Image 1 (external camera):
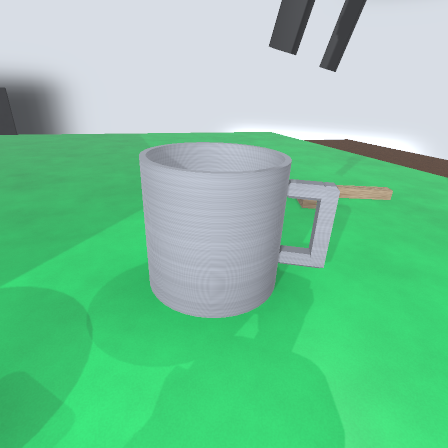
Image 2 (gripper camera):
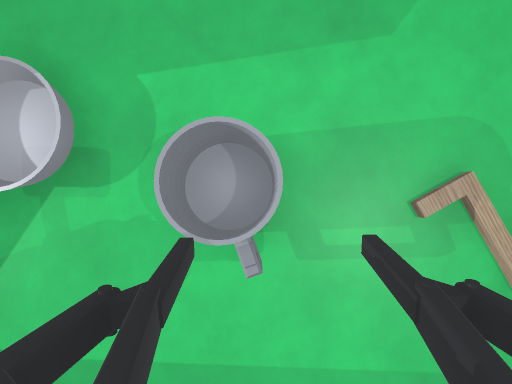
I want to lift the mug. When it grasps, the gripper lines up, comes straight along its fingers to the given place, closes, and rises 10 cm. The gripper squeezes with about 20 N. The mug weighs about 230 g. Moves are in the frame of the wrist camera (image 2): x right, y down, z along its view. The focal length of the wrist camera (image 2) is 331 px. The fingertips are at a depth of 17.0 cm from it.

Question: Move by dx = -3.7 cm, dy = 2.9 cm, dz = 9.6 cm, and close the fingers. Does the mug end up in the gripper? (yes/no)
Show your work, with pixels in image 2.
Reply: Open fingertips: (170, 264) and (277, 262)
Their height above the table: 3.6 cm
Way in: clear.
The fingers overlap it by 3.4 cm from their tips.
Width at the pads: 1.2 cm
Once gripped, the pads press on it head-on.
Weight: about 230 g
Center of mass: (227, 191)
The pads can hold that.
Answer: yes

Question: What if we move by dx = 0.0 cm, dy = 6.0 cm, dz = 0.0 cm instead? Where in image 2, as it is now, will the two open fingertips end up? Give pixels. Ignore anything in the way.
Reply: (194, 363) and (361, 360)

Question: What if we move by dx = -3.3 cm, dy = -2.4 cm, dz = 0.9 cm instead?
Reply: (136, 200) and (295, 198)

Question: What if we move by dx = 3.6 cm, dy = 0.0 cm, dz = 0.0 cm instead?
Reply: (264, 247) and (431, 244)

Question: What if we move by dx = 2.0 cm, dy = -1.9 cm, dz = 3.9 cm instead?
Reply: (237, 206) and (373, 203)

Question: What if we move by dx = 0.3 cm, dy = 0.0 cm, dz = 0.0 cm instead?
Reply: (200, 247) and (368, 244)

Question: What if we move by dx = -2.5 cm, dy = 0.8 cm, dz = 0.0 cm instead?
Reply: (146, 263) and (313, 260)

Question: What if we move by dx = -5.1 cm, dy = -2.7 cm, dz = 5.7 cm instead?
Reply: (135, 193) and (260, 191)

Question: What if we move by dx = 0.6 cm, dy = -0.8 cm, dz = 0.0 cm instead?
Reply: (206, 232) and (373, 229)
